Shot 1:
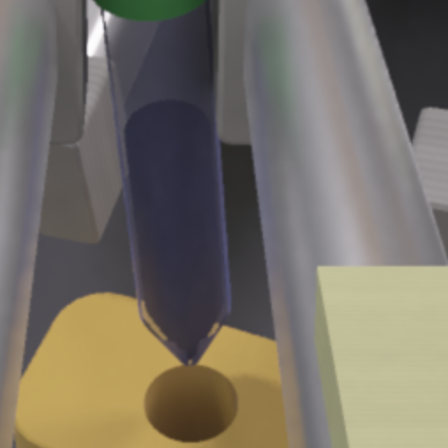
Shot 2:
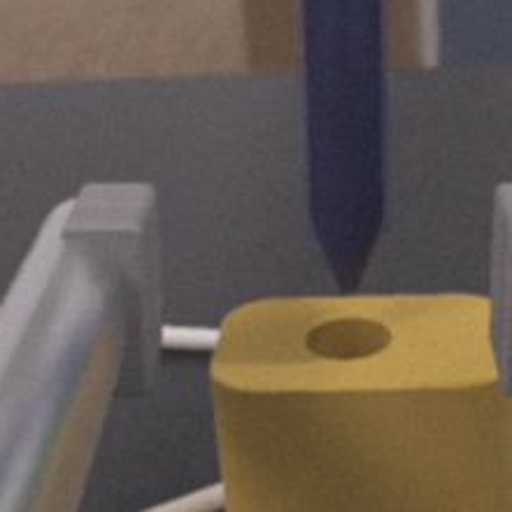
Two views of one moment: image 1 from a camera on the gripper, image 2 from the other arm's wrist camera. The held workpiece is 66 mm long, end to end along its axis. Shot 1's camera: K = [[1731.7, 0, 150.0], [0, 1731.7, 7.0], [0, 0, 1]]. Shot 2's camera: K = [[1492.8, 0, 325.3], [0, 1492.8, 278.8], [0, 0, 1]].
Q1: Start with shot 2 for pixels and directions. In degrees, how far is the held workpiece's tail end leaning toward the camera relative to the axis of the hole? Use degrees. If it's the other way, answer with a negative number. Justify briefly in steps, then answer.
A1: If it were straight, the held workpiece would be seen about 63° from end-on
It's seen about 64° from end-on
Its tail end leans 64 - 63 = 1° away from the camera, so its tip points toward the camera
Answer: -1

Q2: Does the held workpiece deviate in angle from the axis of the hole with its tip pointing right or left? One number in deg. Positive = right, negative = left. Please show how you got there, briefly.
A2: Tip at [348, 293]
30 mm back along its center line: [343, 53]
If it were straight, that would be at [333, 55]
The difference has a component of 10.3 px right
At about 8.9 px/mm, that's 10.3 / 8.9 = 1.2 mm
Its tail end leans asin(1.2 / 30) = 2° that way, so its tip points left
Answer: -2

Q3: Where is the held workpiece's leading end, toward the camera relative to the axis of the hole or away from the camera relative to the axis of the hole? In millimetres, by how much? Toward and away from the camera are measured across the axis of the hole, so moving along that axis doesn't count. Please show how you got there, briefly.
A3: Shot 2: tip at [348, 293], hole at [348, 338]
Shot 1: tip at [189, 356], hole at [191, 402]
Let g be the gap along the axis, d the offset away from shot 2's camera, and s the offset to the right in shot 2
s ≈ 0.4 mm
In shot 2 it looks 5.4 mm out along the axis: 0.88 g + 0.48 d = 5.4
In shot 1 it looks 5.1 mm out along the axis: 0.59 g - 0.77 d + 0.25 s = 5.1
Solving: g = 6.8 mm, d = -1.3 mm
Answer: 1.3 mm toward
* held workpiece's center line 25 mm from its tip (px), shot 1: [175, 208]
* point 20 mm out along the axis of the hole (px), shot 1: [187, 291]
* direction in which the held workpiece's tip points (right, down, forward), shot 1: [0.08, 0.75, 0.66]
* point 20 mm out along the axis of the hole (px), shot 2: [338, 189]
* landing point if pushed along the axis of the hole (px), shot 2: [351, 343]
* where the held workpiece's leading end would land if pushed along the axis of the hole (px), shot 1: [191, 393]
